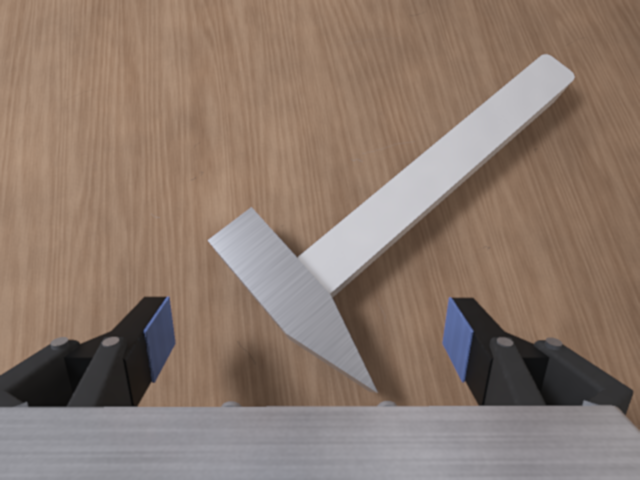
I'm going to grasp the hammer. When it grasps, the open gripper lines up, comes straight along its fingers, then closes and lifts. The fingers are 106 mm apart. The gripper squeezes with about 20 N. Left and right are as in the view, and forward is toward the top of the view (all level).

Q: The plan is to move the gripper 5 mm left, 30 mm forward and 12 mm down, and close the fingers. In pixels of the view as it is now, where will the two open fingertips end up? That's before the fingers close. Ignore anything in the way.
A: (177, 255) and (418, 257)

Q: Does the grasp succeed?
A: No.

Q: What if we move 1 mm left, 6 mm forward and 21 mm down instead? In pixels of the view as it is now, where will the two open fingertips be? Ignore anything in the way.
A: (187, 312) and (426, 313)

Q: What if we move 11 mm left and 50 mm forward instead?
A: (159, 202) and (407, 204)
